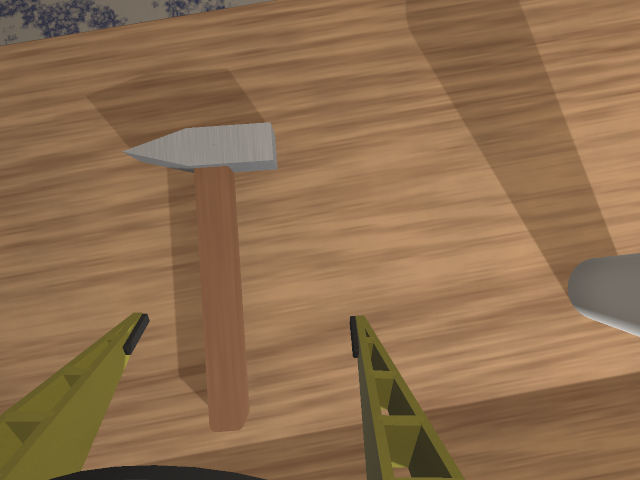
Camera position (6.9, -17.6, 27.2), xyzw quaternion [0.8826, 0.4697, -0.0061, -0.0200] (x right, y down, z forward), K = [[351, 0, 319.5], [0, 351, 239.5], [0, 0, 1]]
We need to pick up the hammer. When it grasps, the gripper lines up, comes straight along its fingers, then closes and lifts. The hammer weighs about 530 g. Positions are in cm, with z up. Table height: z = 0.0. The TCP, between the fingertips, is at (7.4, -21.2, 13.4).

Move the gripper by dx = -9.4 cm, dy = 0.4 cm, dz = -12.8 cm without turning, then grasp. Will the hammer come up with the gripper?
Yes.

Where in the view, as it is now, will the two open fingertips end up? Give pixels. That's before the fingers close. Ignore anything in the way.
(166, 181) and (269, 182)

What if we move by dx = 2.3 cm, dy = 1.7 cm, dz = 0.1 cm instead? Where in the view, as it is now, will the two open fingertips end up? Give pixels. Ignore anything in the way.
(217, 341) and (419, 343)

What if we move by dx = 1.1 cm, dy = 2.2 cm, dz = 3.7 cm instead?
(173, 327) and (446, 331)

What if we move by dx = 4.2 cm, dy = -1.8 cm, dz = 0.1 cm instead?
(167, 436) and (372, 438)

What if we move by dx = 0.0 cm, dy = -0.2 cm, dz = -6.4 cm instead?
(199, 299) and (335, 300)

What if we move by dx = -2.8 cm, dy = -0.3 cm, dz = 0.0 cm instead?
(102, 261) and (302, 263)

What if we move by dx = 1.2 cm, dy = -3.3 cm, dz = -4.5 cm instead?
(149, 356) and (302, 358)

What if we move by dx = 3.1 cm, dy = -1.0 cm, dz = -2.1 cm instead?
(192, 378) and (366, 380)

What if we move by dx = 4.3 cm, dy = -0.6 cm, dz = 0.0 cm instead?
(196, 419) and (398, 422)
